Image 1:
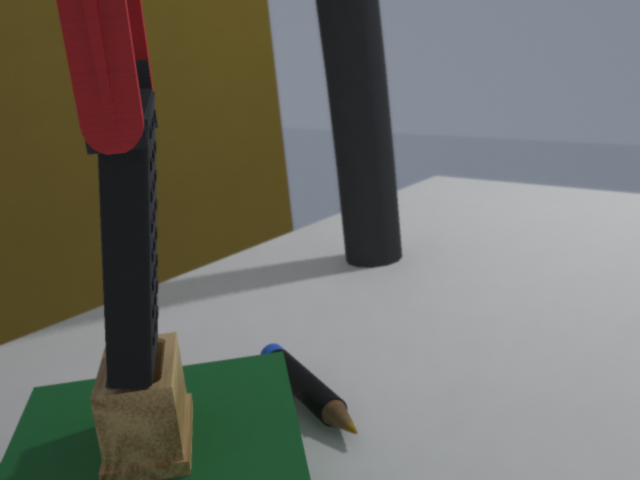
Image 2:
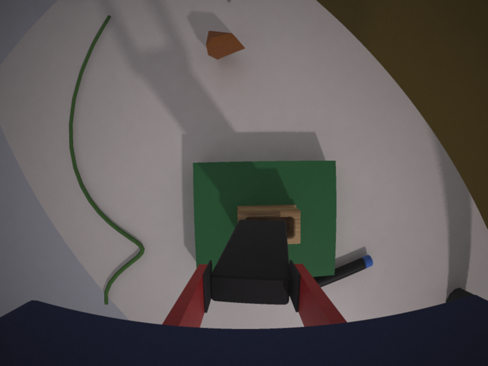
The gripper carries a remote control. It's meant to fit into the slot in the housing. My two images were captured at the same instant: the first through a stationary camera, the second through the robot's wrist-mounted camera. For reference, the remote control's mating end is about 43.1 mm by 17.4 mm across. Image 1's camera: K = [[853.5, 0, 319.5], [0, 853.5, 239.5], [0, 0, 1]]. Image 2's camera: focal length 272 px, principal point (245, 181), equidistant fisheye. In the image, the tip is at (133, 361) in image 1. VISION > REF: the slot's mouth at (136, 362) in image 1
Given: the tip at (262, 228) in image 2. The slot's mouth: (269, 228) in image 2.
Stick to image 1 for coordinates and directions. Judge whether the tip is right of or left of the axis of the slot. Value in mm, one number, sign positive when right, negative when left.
-1.1
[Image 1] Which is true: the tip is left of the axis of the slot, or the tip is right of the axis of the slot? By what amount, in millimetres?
left, 1.1 mm
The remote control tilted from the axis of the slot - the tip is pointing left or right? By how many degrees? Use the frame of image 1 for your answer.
left, 7 degrees
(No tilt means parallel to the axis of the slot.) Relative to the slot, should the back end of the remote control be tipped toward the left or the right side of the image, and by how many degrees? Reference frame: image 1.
Toward the left side, 7 degrees
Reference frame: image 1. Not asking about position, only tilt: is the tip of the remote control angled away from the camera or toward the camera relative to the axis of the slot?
away
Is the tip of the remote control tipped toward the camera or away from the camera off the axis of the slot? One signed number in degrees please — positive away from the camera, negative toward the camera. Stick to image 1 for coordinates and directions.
8
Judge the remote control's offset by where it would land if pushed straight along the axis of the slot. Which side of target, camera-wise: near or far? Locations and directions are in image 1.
Near.
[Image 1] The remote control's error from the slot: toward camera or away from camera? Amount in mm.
Toward camera, 7.4 mm.
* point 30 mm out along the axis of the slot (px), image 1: (125, 295)
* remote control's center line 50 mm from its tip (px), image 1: (131, 250)
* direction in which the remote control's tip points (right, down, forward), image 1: [-0.06, 0.92, 0.38]
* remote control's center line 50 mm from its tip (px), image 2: (257, 249)
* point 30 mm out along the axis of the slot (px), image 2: (273, 234)
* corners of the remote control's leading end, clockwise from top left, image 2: (239, 220), (284, 221), (284, 237), (240, 235)
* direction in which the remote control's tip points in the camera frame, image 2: [0.12, -0.14, 0.98]
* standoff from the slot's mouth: 3.6 mm
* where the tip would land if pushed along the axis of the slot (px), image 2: (261, 228)
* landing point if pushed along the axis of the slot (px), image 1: (135, 369)
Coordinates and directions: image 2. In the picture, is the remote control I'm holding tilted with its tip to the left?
No
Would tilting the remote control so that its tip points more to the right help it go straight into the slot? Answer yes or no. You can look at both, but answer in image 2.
no
